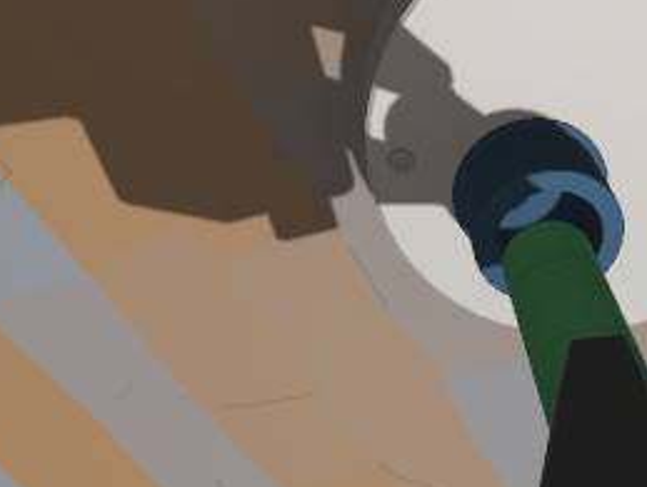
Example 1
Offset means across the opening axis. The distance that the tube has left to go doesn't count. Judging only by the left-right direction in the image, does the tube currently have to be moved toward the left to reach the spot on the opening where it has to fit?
No
